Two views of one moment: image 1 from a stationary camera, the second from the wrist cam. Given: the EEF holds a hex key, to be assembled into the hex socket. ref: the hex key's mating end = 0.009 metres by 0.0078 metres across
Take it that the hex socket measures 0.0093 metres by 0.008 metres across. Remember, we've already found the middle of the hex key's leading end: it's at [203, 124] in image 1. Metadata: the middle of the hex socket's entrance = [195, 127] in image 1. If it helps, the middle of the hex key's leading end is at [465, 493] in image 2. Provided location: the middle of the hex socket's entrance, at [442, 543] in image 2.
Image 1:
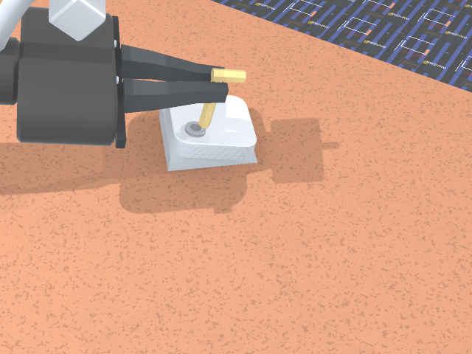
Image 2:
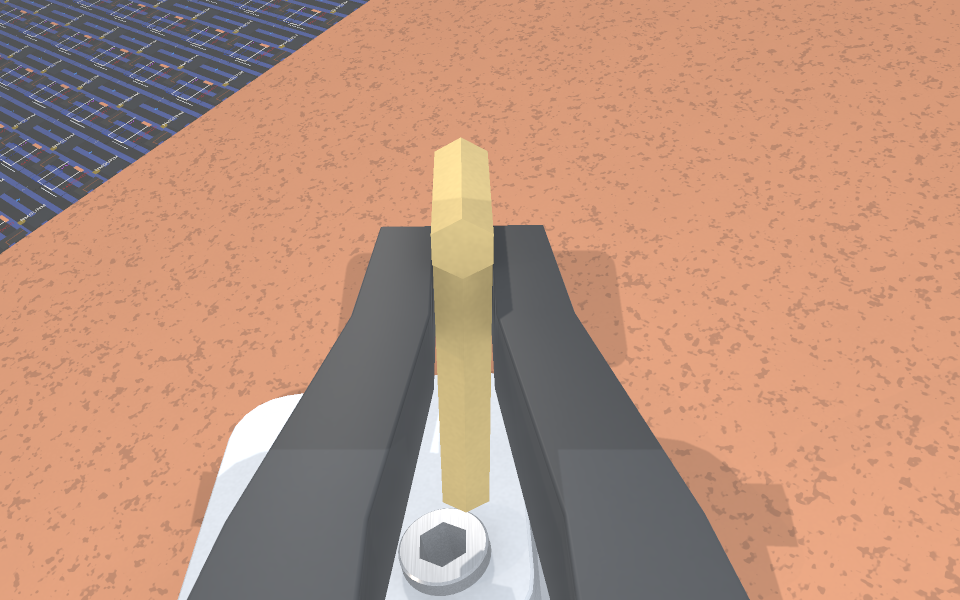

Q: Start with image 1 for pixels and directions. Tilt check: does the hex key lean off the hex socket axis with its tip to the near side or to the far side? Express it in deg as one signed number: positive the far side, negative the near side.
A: +9

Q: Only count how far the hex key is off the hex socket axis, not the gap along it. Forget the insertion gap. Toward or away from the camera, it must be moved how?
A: Away from the camera

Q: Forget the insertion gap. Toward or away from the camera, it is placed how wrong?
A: Too much toward the camera

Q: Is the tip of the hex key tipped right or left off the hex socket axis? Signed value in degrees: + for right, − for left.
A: -2

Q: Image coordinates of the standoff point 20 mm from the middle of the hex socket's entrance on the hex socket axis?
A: [200, 106]

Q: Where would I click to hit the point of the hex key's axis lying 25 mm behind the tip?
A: [210, 101]

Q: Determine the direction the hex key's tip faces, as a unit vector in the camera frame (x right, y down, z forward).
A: [-0.23, 0.60, 0.76]

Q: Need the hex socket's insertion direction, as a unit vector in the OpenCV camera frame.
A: [-0.22, 0.72, 0.65]

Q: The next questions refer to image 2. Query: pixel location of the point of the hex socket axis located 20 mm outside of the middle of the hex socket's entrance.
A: [418, 465]

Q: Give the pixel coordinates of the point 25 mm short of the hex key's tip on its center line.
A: [464, 384]

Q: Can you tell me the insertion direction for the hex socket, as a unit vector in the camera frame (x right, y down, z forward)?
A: [0.16, 0.80, 0.58]

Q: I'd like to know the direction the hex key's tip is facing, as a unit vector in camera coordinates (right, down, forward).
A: [0.00, 0.80, 0.60]

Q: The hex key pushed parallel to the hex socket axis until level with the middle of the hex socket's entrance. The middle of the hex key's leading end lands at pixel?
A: [473, 521]

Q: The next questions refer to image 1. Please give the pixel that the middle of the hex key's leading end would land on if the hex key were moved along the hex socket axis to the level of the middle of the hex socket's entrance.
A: [202, 132]

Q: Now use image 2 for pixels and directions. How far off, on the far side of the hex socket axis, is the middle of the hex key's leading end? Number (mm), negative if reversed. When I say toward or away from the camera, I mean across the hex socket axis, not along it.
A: +2.7

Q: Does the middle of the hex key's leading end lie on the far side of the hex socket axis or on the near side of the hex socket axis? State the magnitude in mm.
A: 2.7 mm to the far side
